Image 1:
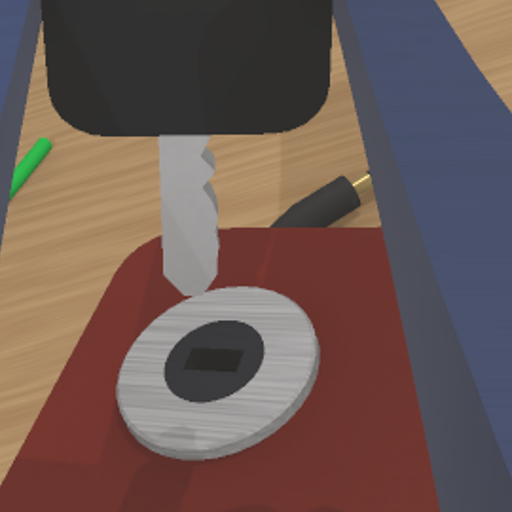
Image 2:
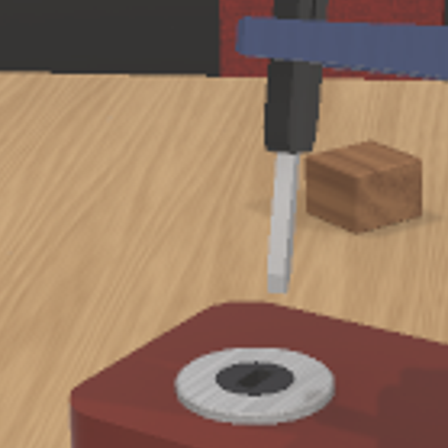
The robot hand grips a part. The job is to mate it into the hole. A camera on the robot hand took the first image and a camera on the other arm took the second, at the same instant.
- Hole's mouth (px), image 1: (213, 359)
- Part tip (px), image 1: (193, 286)
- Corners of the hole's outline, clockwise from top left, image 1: (192, 347), (244, 350), (236, 372), (183, 369)
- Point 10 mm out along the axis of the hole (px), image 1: (186, 295)
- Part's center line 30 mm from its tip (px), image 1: (187, 52)
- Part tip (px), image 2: (277, 292)
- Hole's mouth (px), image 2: (254, 378)
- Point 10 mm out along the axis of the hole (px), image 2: (253, 318)
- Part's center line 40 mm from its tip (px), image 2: (299, 31)
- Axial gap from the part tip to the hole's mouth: 13.6 mm
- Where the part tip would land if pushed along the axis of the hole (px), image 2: (278, 375)
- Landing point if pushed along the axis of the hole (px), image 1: (230, 378)
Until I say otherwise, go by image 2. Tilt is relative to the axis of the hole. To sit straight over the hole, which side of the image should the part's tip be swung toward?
Right
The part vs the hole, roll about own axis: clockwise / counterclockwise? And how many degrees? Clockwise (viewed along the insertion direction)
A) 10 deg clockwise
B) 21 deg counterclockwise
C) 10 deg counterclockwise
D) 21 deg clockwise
B
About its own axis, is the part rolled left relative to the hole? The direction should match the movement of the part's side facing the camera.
No
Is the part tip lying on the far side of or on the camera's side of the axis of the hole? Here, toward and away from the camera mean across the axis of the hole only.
Far side
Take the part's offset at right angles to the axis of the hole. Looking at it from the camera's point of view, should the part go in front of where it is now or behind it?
front
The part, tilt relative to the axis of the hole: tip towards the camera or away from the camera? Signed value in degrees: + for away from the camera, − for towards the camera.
-16
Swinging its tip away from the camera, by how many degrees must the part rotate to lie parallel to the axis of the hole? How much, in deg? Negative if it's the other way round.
+16
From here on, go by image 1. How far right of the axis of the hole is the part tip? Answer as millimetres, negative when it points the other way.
+1.0
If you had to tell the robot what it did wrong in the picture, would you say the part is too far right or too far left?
I'd say it's too far right.
